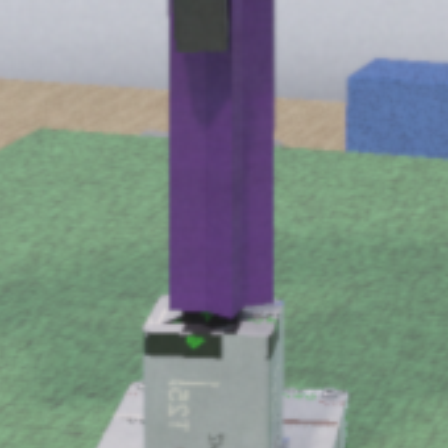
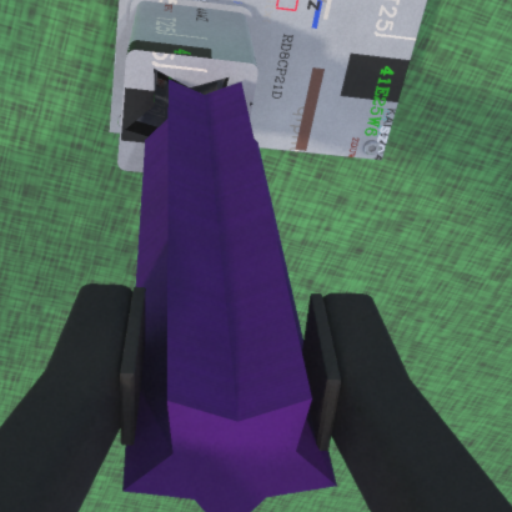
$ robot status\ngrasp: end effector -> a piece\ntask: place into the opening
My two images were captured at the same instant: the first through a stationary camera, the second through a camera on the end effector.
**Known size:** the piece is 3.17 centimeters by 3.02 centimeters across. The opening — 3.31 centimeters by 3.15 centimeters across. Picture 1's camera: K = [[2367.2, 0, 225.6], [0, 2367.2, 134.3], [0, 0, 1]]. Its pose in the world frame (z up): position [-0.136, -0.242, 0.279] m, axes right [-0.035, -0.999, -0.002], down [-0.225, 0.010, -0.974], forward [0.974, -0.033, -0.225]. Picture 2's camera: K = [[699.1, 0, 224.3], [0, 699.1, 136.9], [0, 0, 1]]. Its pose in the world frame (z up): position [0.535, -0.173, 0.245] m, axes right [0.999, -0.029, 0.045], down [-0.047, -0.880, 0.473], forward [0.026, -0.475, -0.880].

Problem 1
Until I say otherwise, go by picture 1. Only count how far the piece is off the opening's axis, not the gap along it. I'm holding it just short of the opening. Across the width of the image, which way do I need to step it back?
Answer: To the left.

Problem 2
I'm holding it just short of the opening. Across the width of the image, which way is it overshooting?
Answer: To the right.

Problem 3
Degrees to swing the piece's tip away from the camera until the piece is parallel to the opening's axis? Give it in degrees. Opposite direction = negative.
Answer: 1

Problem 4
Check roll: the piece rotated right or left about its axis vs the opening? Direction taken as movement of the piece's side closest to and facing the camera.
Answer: right

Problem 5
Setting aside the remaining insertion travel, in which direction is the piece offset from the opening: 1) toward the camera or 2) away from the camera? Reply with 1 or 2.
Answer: 2

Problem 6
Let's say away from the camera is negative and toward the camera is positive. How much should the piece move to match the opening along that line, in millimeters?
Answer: +4.7 mm
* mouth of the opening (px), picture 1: (214, 315)
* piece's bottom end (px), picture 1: (217, 302)
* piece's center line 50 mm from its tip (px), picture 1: (217, 136)
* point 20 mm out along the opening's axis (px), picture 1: (214, 249)
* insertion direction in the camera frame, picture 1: [0.00, 0.97, 0.22]
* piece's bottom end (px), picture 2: (202, 125)
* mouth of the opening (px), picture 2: (185, 118)
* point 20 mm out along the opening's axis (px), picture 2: (185, 154)
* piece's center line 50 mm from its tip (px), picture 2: (212, 232)
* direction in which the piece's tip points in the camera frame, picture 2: [-0.07, -0.48, 0.88]
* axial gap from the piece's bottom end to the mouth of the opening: 2.4 mm
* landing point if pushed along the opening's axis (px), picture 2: (202, 121)
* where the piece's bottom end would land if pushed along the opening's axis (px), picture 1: (217, 310)
